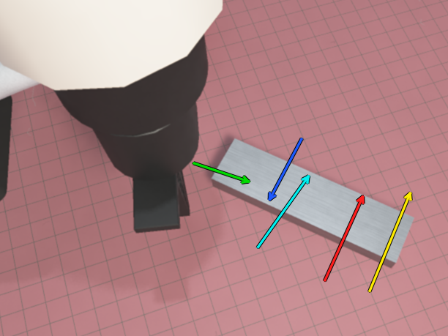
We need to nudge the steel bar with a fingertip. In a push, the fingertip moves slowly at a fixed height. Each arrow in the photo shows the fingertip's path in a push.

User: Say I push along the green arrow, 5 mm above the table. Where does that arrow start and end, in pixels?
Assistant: From (193, 163) to (248, 181)

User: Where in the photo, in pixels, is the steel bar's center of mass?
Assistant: (310, 201)

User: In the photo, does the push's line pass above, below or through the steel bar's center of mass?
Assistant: Through it

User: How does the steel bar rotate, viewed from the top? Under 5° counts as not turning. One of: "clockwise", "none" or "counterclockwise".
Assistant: none
